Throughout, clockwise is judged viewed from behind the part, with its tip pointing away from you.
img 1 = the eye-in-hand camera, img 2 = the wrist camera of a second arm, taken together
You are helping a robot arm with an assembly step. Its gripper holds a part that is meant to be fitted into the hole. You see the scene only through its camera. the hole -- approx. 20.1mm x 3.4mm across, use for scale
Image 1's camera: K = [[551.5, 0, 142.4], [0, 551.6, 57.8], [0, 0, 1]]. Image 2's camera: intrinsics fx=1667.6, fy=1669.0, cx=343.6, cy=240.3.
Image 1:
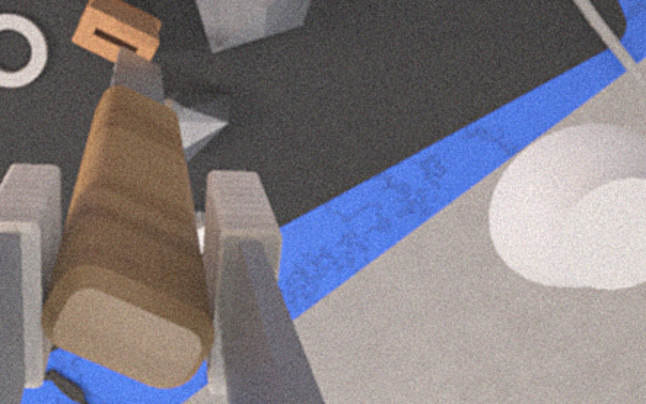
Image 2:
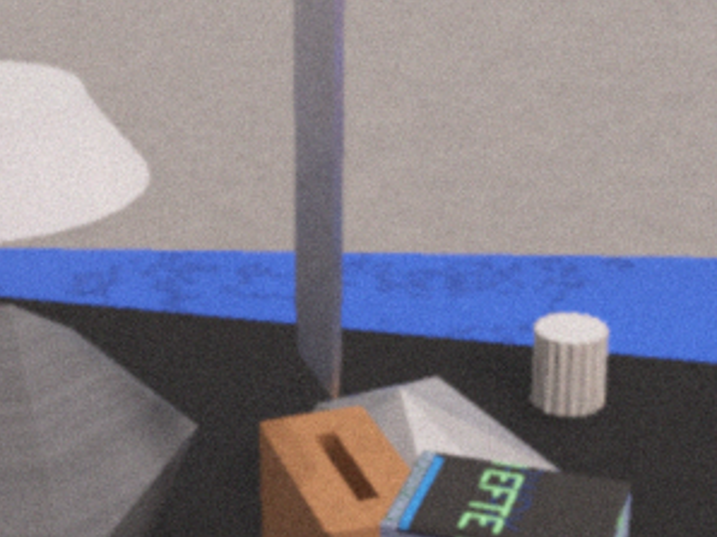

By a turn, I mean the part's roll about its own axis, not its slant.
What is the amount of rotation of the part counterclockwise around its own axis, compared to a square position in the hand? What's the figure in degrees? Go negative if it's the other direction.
-25

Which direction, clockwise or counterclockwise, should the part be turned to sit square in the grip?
Counterclockwise

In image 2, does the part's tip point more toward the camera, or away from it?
Away
